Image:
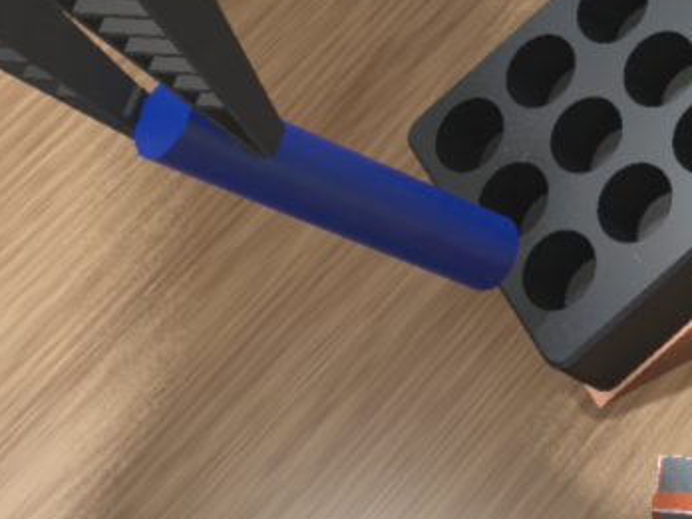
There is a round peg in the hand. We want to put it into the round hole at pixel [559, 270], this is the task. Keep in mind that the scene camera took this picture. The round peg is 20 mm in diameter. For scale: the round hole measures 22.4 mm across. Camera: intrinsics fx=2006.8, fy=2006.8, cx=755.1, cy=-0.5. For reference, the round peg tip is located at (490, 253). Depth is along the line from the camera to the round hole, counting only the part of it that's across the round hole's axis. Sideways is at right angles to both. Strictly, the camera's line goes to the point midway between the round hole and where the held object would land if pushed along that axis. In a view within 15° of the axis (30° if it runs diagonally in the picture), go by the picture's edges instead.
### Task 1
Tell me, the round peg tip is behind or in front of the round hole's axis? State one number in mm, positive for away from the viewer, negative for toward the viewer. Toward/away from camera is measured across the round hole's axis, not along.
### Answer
+8

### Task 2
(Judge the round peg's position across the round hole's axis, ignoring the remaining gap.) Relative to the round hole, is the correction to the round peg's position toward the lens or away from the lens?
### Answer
Toward the lens

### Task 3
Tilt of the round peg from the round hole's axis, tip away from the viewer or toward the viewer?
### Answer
toward
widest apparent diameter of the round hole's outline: 86 px
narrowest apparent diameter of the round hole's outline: 69 px
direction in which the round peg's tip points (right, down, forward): [0.62, 0.38, 0.68]
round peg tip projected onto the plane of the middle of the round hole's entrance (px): (528, 275)
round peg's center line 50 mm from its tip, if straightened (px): (379, 188)
